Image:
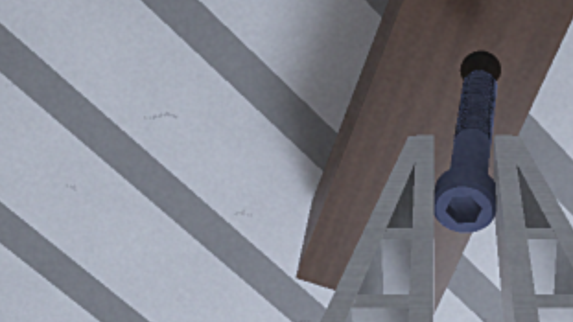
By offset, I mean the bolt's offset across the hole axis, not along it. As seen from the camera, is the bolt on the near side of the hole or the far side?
near
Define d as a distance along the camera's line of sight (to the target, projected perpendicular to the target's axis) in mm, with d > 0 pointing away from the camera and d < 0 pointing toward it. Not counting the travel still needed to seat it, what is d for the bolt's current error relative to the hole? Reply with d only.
-2.1
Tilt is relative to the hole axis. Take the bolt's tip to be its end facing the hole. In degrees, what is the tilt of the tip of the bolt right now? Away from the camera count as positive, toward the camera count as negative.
-6°
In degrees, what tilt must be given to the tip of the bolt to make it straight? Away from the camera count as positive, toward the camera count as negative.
+6°
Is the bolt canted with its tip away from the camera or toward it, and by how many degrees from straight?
Tip toward the camera, 6°
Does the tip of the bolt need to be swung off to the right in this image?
No.
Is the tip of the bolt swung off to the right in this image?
Yes.
